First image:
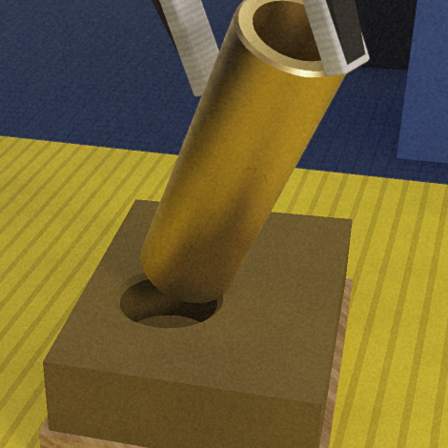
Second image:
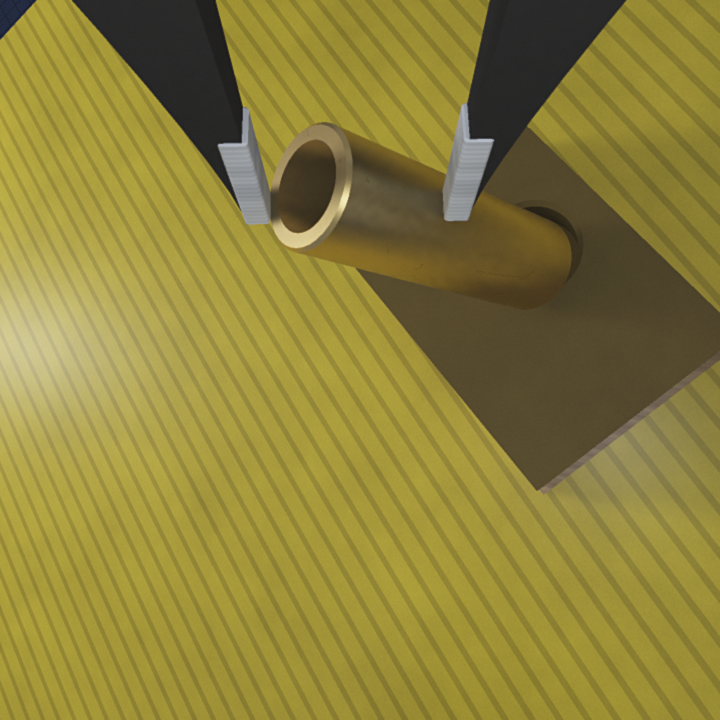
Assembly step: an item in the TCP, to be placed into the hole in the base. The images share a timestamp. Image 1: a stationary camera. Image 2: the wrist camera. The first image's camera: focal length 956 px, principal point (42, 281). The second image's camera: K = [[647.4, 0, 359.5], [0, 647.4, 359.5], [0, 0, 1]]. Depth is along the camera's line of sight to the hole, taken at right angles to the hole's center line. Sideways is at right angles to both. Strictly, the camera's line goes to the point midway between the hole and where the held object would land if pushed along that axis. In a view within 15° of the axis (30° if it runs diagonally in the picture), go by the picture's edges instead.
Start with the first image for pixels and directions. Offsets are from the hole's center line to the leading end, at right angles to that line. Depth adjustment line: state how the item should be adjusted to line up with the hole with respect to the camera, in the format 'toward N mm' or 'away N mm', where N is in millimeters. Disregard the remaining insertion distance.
toward 6 mm
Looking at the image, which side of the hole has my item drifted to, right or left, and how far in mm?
Right, 7 mm
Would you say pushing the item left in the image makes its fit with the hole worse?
No
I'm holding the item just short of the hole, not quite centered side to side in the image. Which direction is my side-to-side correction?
Leftward.
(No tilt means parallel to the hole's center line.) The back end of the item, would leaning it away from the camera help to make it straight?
Yes
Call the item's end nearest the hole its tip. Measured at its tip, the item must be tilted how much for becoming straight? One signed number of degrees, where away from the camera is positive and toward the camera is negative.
-21°
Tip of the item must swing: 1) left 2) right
2
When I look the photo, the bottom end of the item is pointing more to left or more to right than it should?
left
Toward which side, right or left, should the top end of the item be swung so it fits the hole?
left
